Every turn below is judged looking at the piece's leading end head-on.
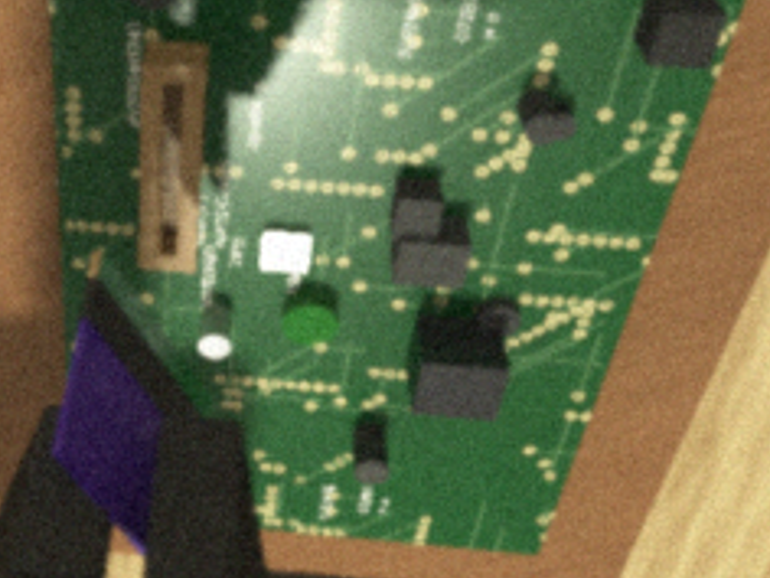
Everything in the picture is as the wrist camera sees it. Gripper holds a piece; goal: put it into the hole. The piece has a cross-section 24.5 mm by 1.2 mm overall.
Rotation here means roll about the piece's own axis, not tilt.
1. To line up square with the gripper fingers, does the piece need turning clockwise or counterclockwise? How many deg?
30° counterclockwise
